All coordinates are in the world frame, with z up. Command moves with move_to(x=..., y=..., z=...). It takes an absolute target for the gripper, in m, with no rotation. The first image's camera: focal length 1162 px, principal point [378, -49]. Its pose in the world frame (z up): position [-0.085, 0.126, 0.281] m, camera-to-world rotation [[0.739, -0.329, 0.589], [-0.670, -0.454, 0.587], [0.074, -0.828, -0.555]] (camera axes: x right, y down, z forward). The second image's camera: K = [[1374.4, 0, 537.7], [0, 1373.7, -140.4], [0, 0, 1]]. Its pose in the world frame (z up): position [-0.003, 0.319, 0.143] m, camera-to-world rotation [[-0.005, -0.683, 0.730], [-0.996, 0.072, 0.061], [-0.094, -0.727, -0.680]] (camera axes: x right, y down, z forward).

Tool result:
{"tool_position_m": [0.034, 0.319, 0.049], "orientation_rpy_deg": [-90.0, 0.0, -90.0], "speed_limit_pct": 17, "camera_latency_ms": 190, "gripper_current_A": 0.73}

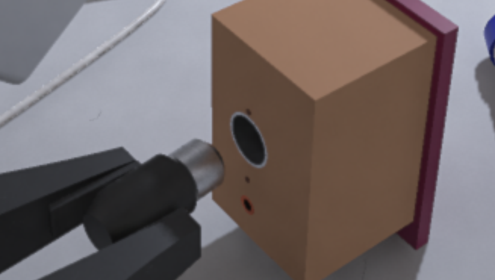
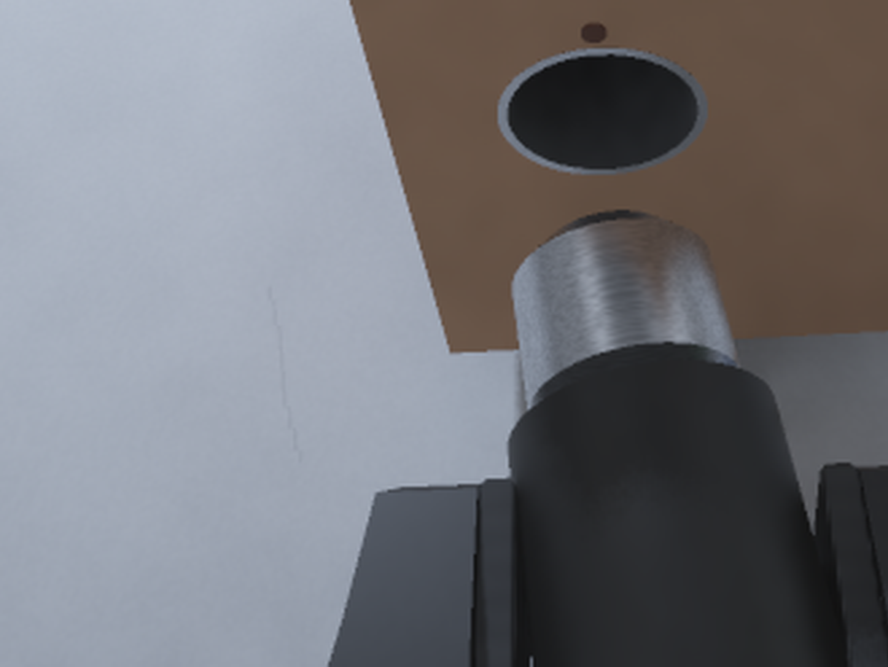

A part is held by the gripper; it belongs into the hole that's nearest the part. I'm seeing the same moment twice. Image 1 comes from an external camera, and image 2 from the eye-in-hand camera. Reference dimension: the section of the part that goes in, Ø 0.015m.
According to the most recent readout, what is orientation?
[-90.0, 0.0, -90.0]

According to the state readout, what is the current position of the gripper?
[0.034, 0.319, 0.049]
